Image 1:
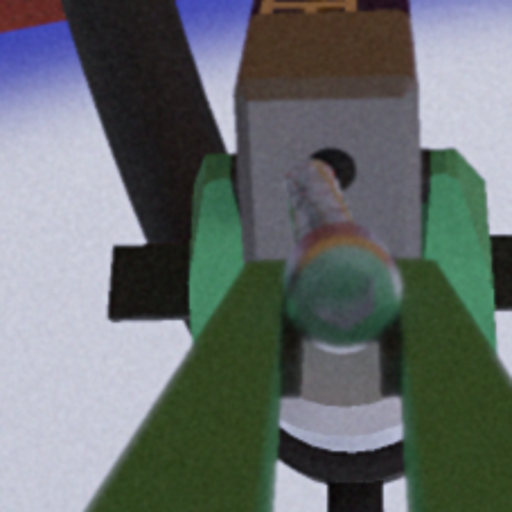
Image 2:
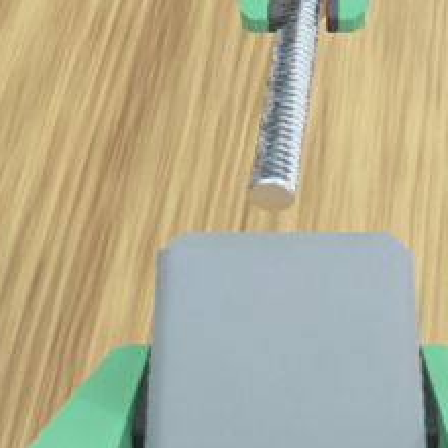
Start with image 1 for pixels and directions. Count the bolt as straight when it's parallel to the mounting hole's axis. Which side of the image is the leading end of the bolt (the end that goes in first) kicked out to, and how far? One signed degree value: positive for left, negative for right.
5°
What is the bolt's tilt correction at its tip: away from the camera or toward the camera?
The tip needs 20° toward the camera.
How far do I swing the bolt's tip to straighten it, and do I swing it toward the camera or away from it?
20°, toward the camera
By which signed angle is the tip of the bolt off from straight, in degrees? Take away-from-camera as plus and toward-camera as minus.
+20°
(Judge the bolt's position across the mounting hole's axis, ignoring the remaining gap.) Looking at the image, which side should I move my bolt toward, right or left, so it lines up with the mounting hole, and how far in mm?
Right, 2 mm
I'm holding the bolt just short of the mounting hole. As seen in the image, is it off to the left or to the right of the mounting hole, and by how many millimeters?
To the left, 2 mm
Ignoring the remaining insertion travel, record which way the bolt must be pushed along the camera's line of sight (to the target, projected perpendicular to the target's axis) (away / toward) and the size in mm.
Away, 6 mm
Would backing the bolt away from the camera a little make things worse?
No
